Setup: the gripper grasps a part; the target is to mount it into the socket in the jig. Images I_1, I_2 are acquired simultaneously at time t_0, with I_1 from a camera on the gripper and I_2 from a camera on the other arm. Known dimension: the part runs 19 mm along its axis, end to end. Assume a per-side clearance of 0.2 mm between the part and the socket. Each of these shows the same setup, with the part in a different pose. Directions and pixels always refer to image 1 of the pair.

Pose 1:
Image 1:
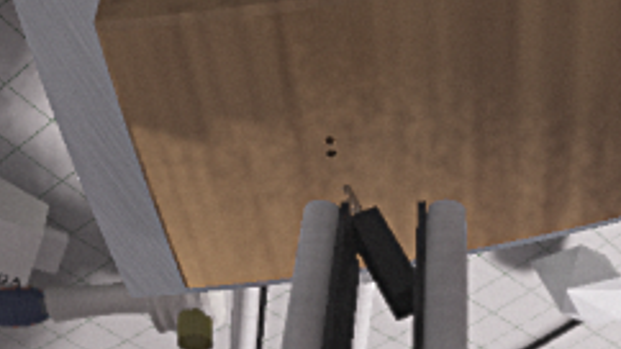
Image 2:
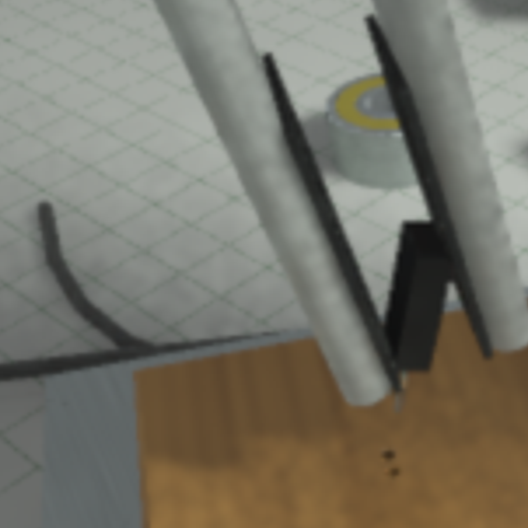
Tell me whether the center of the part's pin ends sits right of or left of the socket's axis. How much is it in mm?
right, 1.2 mm
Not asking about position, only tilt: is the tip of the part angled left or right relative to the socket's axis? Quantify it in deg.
left, 14°
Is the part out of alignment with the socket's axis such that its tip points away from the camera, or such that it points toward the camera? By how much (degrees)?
away, 1°
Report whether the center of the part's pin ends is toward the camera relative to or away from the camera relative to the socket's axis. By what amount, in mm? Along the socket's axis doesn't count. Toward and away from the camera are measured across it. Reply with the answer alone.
away, 0.2 mm

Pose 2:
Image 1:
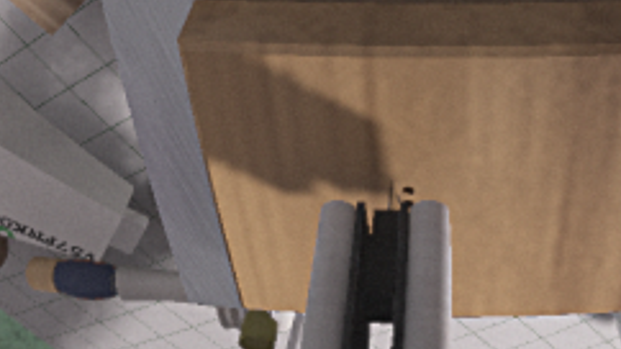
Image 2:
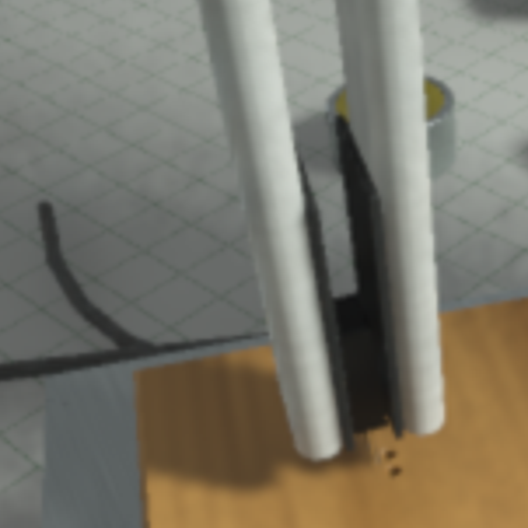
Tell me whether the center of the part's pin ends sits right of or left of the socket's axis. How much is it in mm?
left, 1.6 mm
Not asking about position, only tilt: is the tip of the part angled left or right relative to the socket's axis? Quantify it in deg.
right, 3°
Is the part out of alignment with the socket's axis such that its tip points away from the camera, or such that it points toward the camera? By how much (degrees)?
0°
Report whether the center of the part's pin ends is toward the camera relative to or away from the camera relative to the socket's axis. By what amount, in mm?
toward, 1.6 mm

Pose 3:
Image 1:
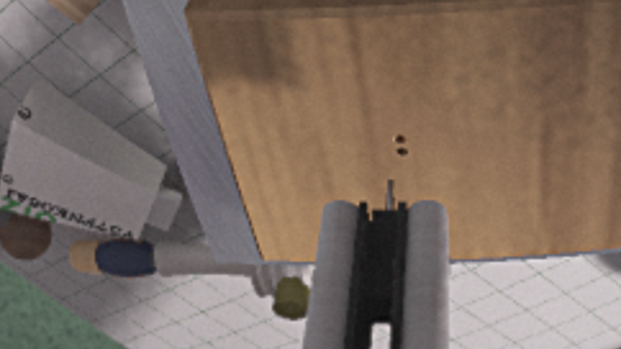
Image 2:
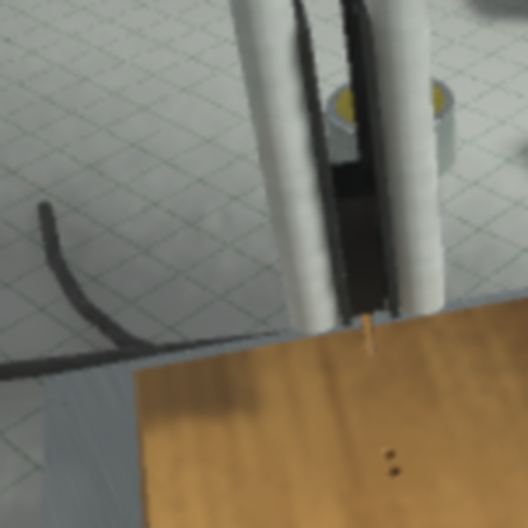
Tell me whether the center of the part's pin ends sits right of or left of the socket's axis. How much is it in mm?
left, 0.9 mm
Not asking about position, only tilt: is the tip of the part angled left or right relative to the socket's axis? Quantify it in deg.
0°
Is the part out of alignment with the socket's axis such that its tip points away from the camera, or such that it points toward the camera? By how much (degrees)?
0°
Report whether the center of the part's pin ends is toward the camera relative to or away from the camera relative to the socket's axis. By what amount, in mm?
toward, 4.7 mm
